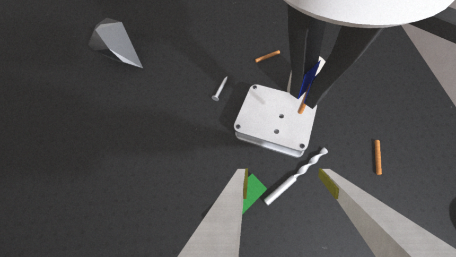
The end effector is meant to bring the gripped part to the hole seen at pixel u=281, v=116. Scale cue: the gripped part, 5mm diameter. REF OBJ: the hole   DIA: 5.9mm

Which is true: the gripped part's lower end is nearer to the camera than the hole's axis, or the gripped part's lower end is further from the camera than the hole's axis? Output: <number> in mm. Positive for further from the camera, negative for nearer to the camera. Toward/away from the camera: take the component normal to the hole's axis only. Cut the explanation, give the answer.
-11.9
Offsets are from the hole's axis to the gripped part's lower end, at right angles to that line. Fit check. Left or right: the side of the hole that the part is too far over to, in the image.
Right
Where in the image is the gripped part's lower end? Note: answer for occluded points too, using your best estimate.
(299, 112)
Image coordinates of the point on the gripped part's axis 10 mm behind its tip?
(302, 106)
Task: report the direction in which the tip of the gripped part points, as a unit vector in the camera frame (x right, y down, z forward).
[-0.02, 0.43, 0.90]
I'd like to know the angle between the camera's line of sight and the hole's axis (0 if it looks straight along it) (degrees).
32°
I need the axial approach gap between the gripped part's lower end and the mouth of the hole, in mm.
34.8 mm
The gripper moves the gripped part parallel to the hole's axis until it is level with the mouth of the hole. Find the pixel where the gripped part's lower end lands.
(293, 129)
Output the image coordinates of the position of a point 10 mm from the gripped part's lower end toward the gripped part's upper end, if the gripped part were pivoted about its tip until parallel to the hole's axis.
(302, 106)
